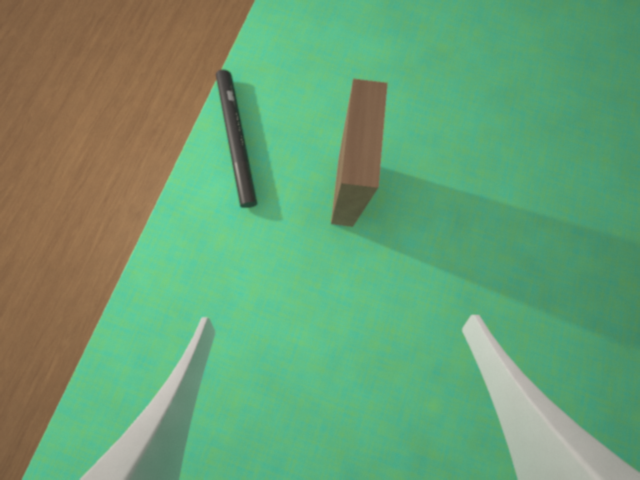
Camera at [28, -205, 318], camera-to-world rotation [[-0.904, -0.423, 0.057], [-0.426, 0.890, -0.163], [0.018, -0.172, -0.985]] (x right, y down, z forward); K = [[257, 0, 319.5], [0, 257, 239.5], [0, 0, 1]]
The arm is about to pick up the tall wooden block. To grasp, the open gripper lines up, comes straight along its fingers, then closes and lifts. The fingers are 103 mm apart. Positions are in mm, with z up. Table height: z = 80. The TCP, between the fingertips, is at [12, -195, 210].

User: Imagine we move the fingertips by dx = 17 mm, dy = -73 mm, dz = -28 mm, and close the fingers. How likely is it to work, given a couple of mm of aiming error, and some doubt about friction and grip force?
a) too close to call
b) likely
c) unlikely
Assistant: a

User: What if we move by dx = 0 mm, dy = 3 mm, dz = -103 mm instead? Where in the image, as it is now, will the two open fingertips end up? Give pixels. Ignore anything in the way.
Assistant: [261, 307] and [391, 306]

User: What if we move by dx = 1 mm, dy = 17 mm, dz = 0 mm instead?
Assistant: [189, 363] and [450, 360]

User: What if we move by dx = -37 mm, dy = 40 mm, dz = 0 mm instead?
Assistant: [246, 473] and [523, 467]

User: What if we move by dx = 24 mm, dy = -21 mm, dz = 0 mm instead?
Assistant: [187, 251] and [430, 250]

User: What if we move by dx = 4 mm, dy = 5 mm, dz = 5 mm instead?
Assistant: [190, 333] and [459, 330]

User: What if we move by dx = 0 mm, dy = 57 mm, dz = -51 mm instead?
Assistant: [197, 406] and [381, 403]

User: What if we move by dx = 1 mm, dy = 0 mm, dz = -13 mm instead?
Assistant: [221, 319] and [448, 316]

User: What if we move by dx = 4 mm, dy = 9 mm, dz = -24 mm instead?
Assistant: [215, 329] and [425, 327]
